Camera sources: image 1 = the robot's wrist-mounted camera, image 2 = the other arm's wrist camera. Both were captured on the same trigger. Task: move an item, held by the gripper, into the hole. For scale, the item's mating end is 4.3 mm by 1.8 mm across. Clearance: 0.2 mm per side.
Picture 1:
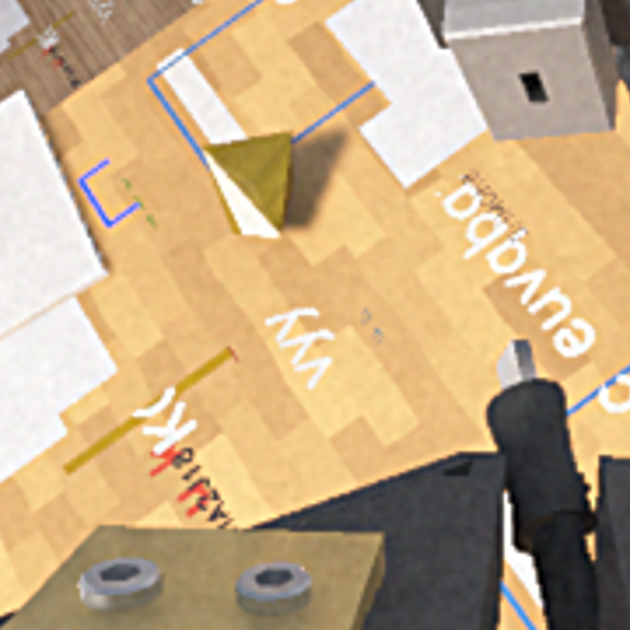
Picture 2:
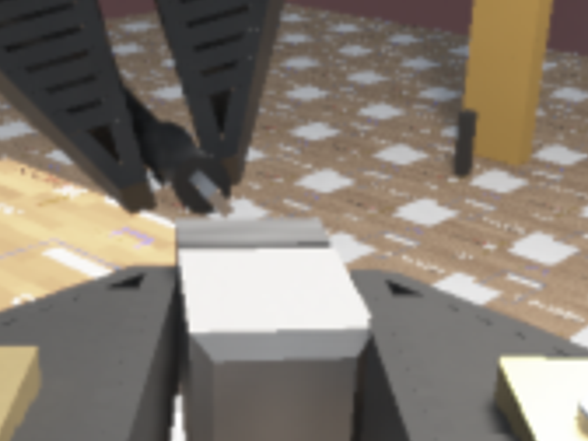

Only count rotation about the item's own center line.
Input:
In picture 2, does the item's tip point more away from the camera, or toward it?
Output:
toward
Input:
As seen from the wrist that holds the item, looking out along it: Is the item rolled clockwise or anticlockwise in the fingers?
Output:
clockwise
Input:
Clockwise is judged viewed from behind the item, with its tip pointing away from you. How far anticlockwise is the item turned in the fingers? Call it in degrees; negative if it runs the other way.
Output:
-22
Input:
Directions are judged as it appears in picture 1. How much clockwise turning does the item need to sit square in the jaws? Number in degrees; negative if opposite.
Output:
-22
